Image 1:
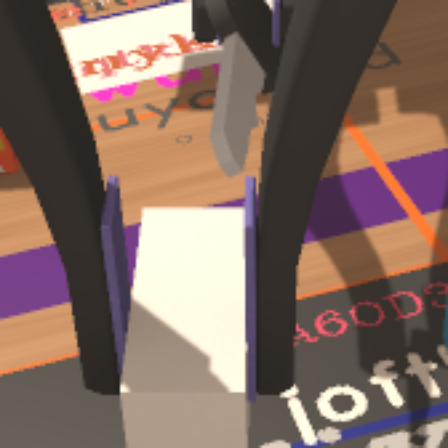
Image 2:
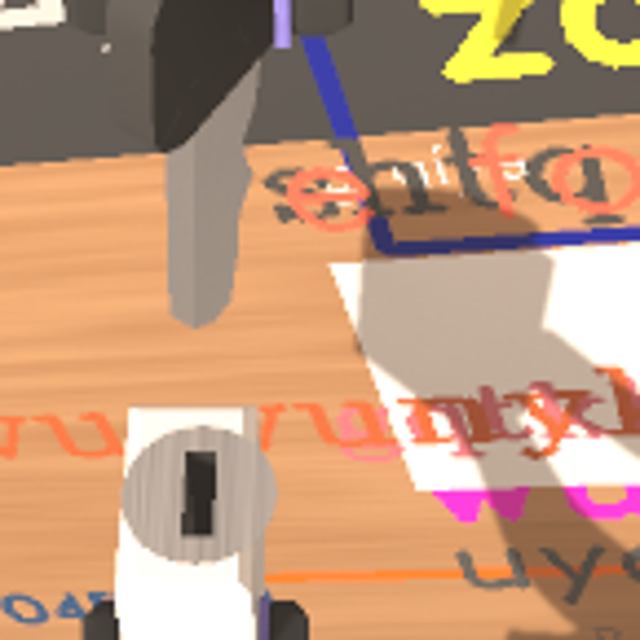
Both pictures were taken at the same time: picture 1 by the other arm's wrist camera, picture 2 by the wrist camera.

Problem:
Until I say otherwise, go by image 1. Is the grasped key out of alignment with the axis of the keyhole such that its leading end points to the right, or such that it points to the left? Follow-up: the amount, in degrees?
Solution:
2.9 degrees left

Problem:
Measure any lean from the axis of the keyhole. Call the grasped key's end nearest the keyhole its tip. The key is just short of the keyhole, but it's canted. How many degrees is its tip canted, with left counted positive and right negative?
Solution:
+2.9°

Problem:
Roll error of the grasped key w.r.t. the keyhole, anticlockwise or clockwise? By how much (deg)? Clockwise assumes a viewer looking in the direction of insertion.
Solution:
31.8 degrees clockwise

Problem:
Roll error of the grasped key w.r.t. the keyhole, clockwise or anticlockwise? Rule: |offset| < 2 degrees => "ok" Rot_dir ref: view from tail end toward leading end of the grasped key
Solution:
Clockwise

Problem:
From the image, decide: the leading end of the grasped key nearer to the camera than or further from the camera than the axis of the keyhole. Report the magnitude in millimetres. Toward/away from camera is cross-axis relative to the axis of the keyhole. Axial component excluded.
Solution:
3 mm further

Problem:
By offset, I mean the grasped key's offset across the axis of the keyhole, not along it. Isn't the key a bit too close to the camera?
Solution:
No

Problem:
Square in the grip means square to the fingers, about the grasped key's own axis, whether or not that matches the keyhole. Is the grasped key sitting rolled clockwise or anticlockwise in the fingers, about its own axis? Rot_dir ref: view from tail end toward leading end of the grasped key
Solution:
Clockwise
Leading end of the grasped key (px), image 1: (231, 168)
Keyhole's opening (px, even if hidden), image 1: (208, 269)
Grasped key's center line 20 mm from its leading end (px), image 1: (240, 92)
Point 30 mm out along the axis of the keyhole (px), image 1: (215, 139)
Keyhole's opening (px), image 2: (199, 493)
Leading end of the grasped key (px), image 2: (211, 304)
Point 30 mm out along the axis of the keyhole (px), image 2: (180, 314)
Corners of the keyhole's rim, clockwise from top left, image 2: (185, 450), (217, 450), (213, 537), (180, 537)
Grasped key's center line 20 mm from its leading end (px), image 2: (212, 164)
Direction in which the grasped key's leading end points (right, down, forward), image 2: [-0.07, 0.60, 0.80]
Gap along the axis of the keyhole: 27 mm
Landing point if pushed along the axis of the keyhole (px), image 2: (224, 465)
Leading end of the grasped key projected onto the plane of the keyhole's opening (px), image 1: (226, 287)

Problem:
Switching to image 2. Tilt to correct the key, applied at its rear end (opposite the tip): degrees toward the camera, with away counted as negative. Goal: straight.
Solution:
-2.9°

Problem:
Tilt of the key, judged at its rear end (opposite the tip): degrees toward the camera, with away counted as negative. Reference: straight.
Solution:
2.9°
